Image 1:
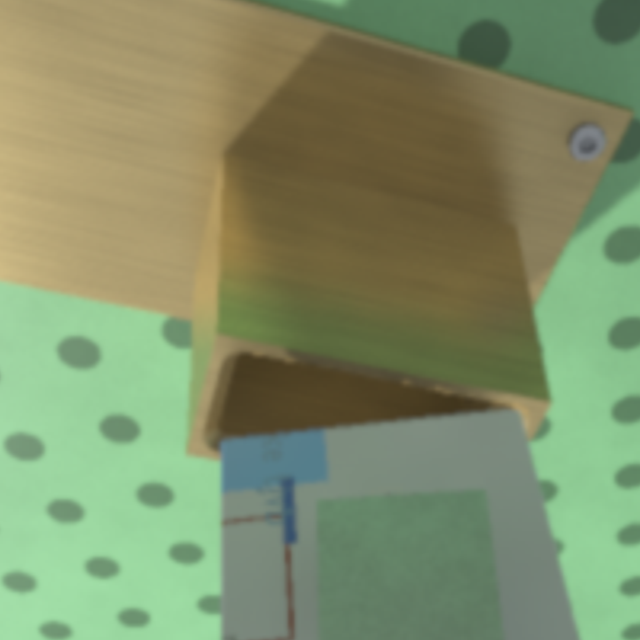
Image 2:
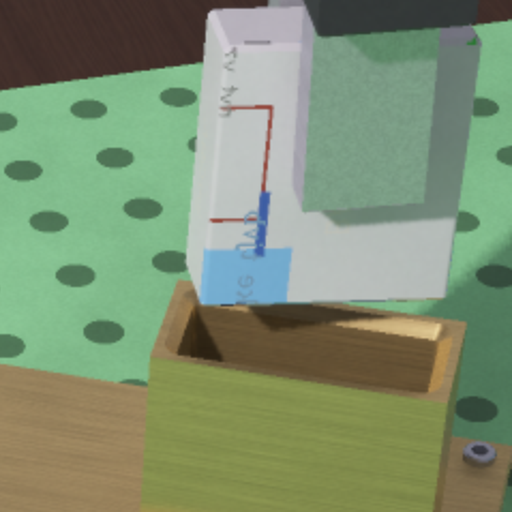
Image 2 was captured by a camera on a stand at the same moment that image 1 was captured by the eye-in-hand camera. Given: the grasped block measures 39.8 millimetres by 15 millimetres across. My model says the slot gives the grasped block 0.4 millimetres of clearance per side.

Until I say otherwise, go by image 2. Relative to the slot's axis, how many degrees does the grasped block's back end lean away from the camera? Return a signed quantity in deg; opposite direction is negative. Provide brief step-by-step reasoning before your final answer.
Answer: If it were straight, the grasped block would be seen about 55° from end-on
It's seen about 61° from end-on
Its back end leans 61 - 55 = 6° farther from the camera, so its leading end points closer to the camera
=> 6
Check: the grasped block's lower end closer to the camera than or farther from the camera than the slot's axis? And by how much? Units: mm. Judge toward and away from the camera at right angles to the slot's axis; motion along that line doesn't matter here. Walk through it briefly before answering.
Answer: Image 2: leading end at (313, 283), slot at (308, 339)
Image 1: leading end at (373, 462), slot at (366, 429)
Let g be the gap along the axis, d the offset away from image 2's camera, and s the offset to the right in image 2
s ≈ 0.0 mm
In image 2 it looks 9.2 mm out along the axis: 0.81 g + 0.59 d = 9.2
In image 1 it looks 4.6 mm out along the axis: 0.7 g - 0.69 d + 0.17 s = 4.6
Solving: g = 9.3 mm, d = 2.8 mm
=> farther, 2.8 mm
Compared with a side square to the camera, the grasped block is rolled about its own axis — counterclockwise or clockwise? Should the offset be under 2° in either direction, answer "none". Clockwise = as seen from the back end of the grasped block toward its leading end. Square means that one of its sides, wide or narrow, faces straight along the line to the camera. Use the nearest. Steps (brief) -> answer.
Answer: Across its leading end, its midline runs from (197, 286) to (430, 280)
Square to the camera, that would run from (196, 272) to (433, 295)
So it's rolled about 15° counterclockwise
=> counterclockwise
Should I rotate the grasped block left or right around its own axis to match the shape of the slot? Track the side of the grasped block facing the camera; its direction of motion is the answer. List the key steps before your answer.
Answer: Across its leading end, its midline runs from (197, 286) to (430, 280)
Matched to the slot, that would run from (198, 266) to (432, 300)
So it's rolled about 21° right
=> left
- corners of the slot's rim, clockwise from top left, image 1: (237, 359), (519, 416), (478, 489), (214, 442)
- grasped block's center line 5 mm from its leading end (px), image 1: (377, 487)
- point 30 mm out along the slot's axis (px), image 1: (378, 596)
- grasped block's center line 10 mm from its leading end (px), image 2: (320, 230)
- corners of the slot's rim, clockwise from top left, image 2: (194, 294), (441, 331), (427, 386), (175, 347)
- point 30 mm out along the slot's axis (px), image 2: (323, 188)
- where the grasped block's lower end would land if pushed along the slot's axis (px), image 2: (309, 329)
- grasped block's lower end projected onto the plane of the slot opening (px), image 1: (370, 414)
